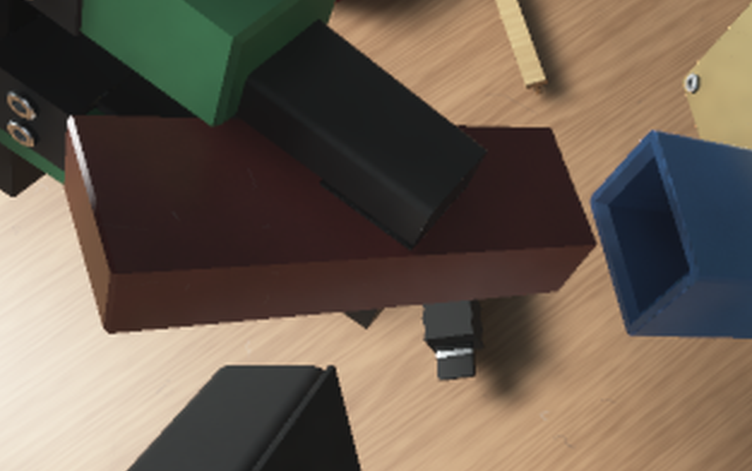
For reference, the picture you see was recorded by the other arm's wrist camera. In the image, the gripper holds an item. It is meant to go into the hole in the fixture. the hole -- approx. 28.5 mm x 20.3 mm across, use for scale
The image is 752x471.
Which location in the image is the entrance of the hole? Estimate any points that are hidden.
(639, 235)
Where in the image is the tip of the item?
(557, 211)
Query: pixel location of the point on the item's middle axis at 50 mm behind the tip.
(314, 220)
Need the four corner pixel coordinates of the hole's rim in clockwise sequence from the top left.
(647, 153), (683, 269), (632, 313), (600, 204)
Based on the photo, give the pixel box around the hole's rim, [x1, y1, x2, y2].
[600, 153, 683, 313]
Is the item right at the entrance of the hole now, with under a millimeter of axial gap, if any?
No
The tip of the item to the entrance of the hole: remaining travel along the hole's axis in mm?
19.7 mm
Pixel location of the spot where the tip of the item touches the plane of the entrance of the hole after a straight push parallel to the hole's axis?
(633, 220)
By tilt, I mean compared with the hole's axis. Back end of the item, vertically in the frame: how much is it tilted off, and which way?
7.4°, down
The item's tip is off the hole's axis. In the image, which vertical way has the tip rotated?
Up
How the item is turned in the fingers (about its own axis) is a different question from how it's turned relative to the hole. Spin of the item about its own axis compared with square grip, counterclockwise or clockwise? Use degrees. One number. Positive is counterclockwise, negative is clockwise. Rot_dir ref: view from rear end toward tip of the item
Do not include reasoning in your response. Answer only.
0.0
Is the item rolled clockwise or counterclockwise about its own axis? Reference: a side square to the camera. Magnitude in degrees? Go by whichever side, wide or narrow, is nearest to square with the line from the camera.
Counterclockwise, 31.3°
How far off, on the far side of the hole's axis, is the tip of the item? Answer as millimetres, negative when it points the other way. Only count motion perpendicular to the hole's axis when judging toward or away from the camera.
2.9
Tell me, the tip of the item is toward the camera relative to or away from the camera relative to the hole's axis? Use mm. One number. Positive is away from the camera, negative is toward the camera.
2.9
